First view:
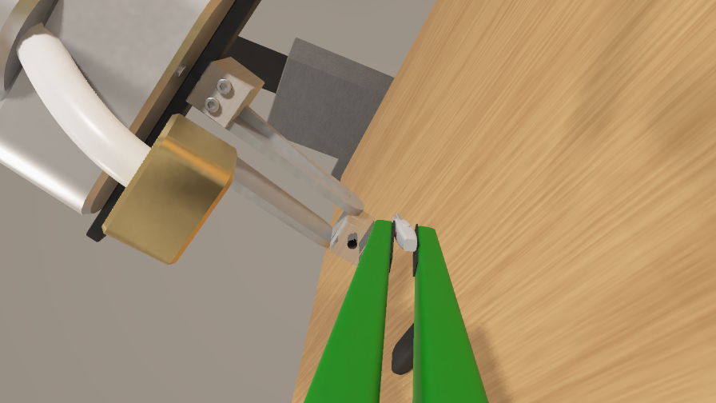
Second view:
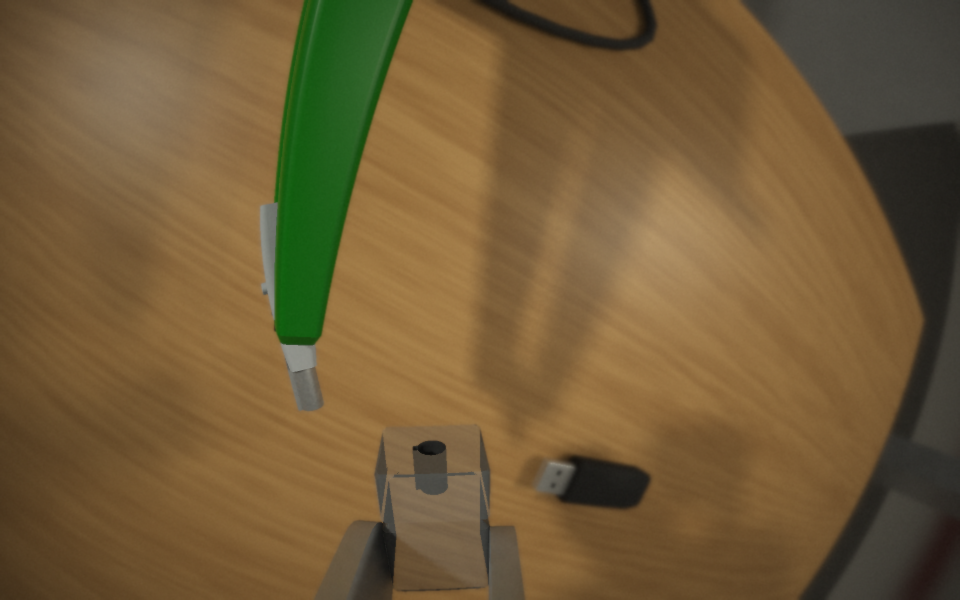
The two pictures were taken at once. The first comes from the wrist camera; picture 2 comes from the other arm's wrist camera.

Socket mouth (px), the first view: (352, 244)
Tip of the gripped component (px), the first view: (396, 219)
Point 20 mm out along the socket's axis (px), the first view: (351, 267)
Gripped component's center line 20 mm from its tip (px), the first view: (405, 235)
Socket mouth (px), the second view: (431, 447)
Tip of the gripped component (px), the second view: (313, 406)
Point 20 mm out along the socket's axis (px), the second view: (425, 300)
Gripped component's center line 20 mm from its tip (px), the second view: (284, 277)
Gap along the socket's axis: 2.1 mm
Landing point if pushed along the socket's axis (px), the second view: (315, 418)
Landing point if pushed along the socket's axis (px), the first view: (396, 217)
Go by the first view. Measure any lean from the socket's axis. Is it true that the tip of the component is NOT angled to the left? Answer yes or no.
no
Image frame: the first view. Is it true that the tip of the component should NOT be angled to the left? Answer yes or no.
yes
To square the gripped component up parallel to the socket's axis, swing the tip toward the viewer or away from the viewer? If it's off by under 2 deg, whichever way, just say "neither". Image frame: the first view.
Toward
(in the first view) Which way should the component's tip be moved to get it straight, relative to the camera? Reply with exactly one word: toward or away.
toward
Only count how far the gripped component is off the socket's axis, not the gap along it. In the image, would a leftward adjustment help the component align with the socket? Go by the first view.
Yes
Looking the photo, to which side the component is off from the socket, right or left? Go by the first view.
Right
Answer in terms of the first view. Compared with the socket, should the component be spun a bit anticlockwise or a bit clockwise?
clockwise
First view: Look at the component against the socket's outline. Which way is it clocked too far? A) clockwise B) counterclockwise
B
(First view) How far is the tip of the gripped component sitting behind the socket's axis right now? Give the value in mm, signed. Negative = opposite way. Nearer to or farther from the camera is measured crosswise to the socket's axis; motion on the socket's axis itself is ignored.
-10.2
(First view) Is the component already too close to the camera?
Yes
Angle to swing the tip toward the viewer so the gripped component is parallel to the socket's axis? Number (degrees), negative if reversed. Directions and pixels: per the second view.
-2.5
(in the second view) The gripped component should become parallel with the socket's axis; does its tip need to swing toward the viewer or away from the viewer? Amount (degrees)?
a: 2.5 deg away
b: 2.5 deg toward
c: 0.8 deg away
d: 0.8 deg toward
a
